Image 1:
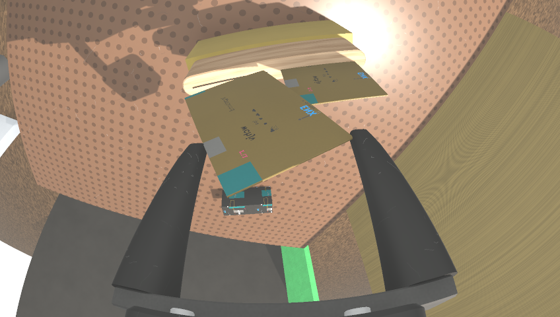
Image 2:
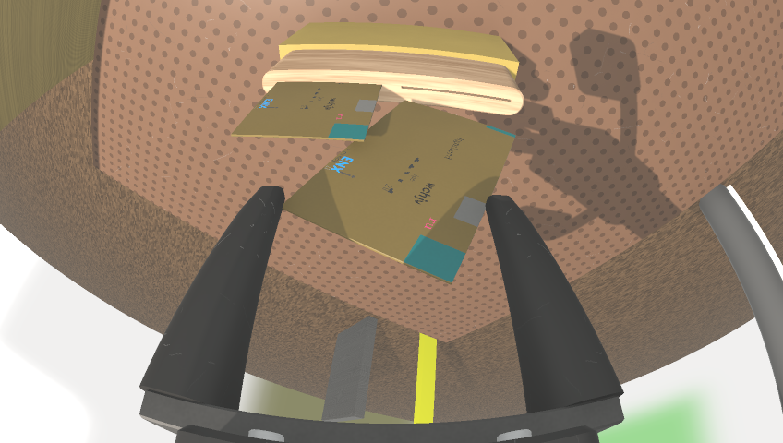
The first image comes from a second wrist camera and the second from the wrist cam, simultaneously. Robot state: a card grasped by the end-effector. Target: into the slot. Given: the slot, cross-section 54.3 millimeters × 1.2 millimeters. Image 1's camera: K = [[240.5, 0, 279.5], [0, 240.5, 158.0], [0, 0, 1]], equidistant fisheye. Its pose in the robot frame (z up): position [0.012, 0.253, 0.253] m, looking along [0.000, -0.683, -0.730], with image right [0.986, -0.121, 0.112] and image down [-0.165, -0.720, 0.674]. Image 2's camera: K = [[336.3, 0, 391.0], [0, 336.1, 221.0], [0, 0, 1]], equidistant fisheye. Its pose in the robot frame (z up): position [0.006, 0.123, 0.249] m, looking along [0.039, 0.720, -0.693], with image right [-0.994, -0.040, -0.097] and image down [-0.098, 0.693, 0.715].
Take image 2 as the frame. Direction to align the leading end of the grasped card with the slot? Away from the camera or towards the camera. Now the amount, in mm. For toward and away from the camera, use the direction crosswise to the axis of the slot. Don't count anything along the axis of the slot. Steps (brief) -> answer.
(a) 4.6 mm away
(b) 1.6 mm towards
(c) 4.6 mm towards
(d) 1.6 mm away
Image 2: tip at (458, 116), slot at (457, 92)
Image 1: tip at (225, 83), slot at (228, 79)
Let g be the gap along the axis, d the offset away from image 2's camera, and s the offset to the right in image 2
s ≈ -1.1 mm
In image 2 it looks 10.7 mm out along the axis: 0.41 g + 0.91 d + 0.01 s = 10.7
In image 1 it looks 2.6 mm out along the axis: 0.41 g - 0.72 d + 0.57 s = 2.6
Solving: g = 15.9 mm, d = 4.6 mm
Answer: c
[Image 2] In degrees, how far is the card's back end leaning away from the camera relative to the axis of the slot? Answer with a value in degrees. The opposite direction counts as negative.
-7
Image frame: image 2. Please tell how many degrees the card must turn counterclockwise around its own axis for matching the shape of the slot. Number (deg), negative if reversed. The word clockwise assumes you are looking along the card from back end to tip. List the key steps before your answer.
Across its tip, its midline runs from (407, 101) to (512, 134)
Matched to the slot, that would run from (407, 102) to (513, 133)
So it's rolled about 1° clockwise
Answer: 1
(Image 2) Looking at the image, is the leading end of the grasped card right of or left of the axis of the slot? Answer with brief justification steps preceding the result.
Tip at (458, 116), slot at (457, 92)
Gap along the axis ≈ 16.0 mm
Pushed straight in, it lands at (456, 101)
Its miss has a component of 2.2 px left
Scale that way ≈ 2.04 px/mm
Offset = 2.2 / 2.04 = 1.1 mm
Answer: left
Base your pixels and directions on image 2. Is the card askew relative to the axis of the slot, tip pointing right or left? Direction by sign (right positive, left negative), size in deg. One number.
21
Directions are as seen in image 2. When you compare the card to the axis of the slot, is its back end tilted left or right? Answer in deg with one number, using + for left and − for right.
21
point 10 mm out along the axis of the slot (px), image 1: (227, 85)
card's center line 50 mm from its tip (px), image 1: (256, 118)
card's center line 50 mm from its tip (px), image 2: (413, 172)
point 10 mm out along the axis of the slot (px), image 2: (458, 101)
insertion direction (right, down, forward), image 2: [0.10, -0.71, 0.69]
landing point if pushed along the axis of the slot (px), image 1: (226, 73)
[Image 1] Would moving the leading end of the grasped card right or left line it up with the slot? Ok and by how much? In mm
right, 2.1 mm
